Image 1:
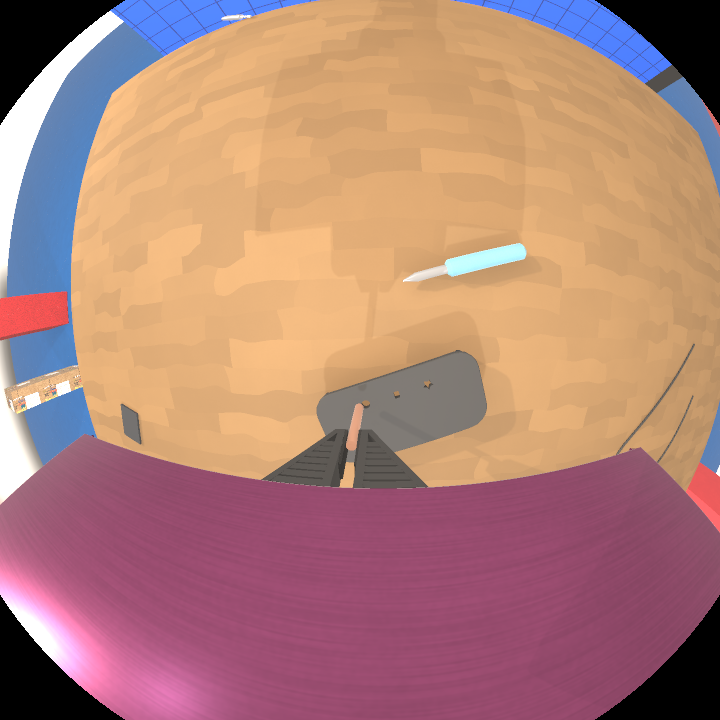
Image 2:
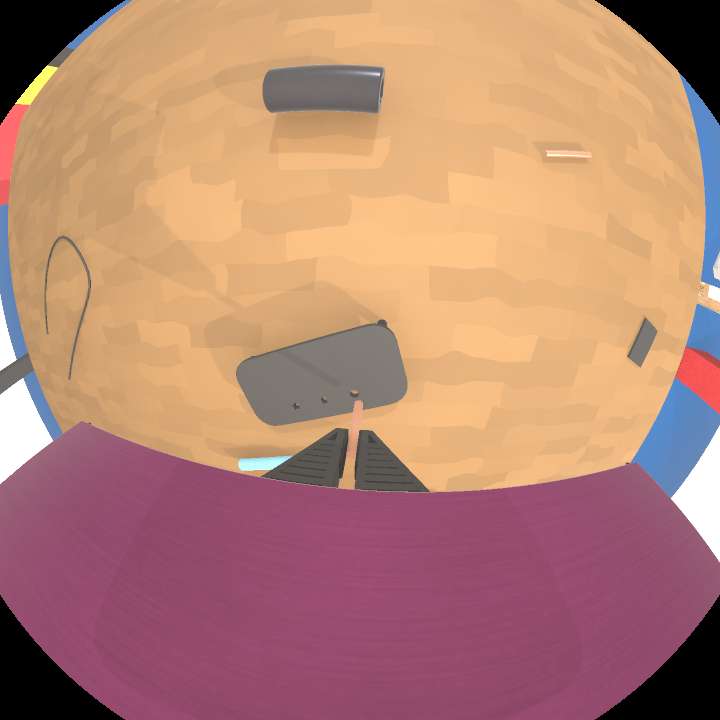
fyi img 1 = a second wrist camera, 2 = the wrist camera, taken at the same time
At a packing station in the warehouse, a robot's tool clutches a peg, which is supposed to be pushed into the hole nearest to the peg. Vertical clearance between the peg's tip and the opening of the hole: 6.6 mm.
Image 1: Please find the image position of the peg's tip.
(359, 407)
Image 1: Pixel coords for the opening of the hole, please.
(365, 404)
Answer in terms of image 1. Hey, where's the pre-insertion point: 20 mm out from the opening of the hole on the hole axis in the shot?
(363, 421)
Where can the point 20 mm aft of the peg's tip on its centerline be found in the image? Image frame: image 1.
(355, 427)
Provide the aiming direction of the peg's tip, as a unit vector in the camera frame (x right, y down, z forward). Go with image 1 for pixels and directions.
[0.08, -0.24, 0.97]
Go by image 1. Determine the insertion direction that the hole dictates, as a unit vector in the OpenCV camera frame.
[0.08, -0.21, 0.97]
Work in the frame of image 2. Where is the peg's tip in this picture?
(358, 403)
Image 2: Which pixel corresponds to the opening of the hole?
(354, 394)
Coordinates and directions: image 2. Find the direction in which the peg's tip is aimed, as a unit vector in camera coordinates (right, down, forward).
[0.07, -0.40, 0.91]
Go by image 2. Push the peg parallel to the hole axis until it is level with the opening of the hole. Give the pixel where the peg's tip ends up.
(359, 396)
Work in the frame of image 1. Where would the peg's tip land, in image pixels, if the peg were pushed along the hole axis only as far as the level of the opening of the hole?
(360, 402)
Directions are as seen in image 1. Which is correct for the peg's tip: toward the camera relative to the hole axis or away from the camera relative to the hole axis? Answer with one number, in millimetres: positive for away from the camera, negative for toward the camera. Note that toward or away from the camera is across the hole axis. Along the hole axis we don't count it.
-0.6
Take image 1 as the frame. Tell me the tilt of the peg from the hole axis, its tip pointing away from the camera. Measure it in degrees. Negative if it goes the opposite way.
-1
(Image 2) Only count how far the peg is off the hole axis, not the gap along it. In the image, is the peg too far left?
No
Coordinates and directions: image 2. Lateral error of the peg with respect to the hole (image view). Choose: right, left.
Right
